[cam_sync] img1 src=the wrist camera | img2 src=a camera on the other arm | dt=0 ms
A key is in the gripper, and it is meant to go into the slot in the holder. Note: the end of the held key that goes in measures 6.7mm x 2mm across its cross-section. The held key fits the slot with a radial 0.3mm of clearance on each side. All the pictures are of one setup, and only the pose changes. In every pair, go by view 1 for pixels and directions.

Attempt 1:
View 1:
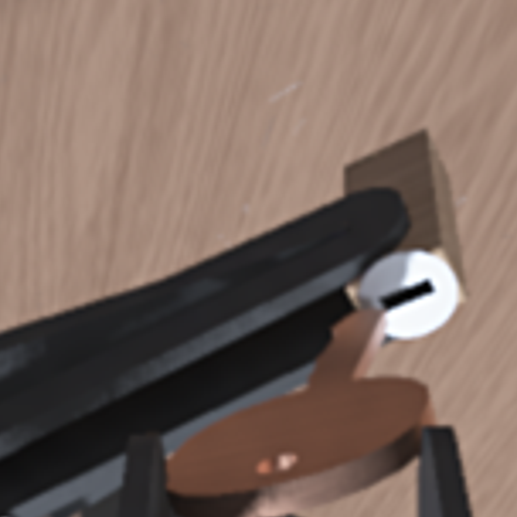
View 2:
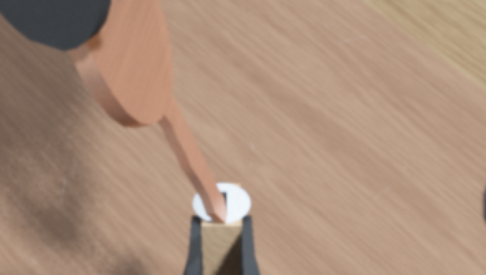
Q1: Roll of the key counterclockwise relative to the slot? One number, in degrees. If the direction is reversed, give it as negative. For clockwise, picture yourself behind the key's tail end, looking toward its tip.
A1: -8
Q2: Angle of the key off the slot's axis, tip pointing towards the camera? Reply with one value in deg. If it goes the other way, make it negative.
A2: -17
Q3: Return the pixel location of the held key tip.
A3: (366,316)
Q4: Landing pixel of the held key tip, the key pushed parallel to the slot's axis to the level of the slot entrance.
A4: (366,314)

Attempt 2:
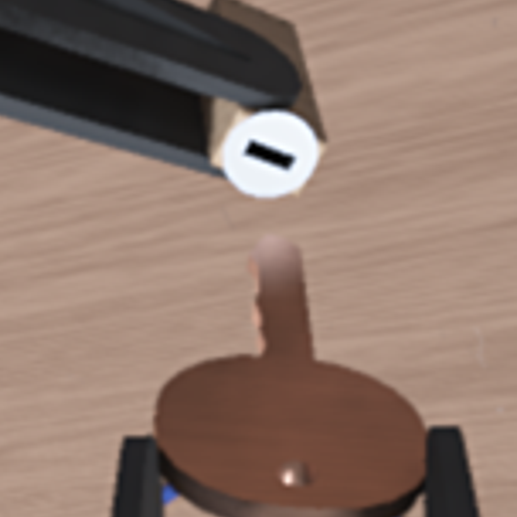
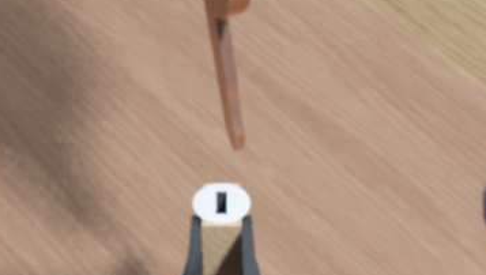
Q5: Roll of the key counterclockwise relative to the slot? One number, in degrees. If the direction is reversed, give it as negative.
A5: +19
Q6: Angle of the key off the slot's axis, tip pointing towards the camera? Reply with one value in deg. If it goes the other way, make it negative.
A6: -11
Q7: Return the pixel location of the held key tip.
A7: (272,242)
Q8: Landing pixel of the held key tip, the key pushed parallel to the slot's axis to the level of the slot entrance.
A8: (258,174)

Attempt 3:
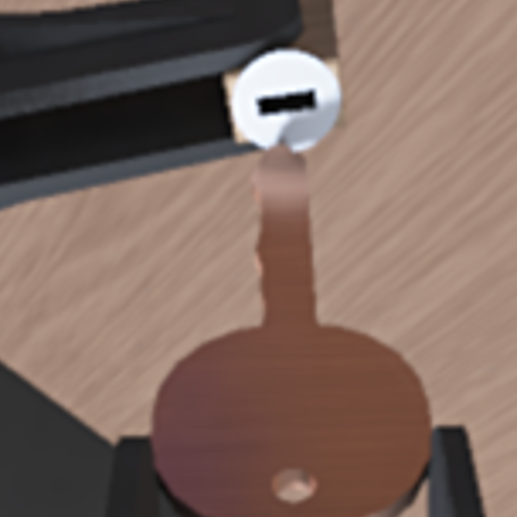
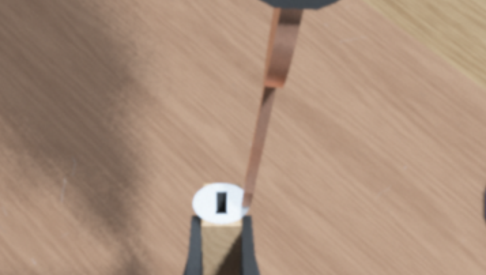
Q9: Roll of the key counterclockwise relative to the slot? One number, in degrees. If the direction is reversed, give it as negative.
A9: -7
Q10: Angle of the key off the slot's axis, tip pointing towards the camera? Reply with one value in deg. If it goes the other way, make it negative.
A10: +6
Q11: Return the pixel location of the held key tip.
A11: (277,151)
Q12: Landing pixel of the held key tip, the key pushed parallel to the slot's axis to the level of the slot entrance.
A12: (277,145)
